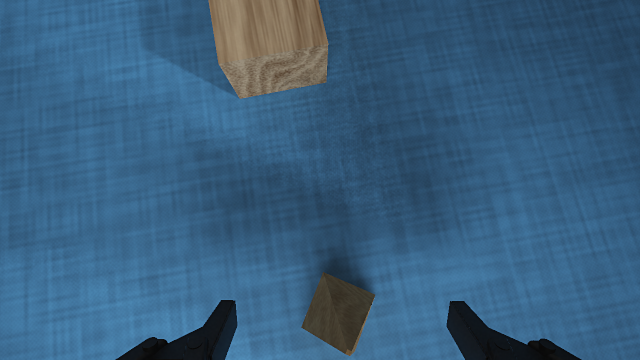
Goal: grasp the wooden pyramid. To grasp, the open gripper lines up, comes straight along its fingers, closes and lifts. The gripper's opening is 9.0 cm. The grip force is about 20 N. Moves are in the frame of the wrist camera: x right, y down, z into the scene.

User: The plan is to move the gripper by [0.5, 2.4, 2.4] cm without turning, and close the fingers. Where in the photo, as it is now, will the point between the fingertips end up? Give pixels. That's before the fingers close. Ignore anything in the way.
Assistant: [348, 337]

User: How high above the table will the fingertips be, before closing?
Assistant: 1.1 cm

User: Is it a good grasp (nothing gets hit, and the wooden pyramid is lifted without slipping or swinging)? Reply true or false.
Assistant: true

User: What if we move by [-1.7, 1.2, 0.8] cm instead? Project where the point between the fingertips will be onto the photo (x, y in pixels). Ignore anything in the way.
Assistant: [302, 332]
